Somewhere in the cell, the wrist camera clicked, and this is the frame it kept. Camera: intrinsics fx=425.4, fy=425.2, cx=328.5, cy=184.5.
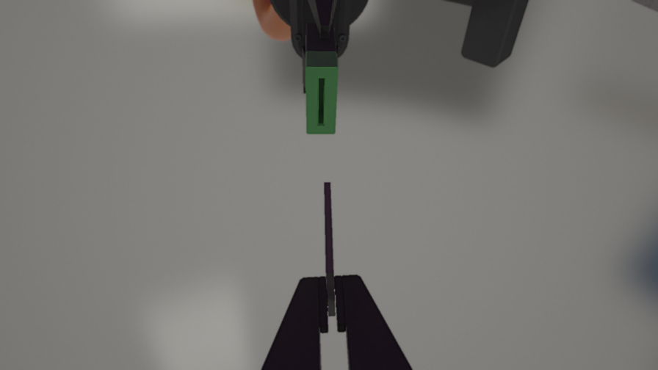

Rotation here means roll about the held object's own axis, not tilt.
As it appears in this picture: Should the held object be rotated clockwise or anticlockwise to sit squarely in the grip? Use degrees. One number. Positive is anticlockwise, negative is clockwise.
0.0
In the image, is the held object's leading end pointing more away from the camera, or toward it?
away
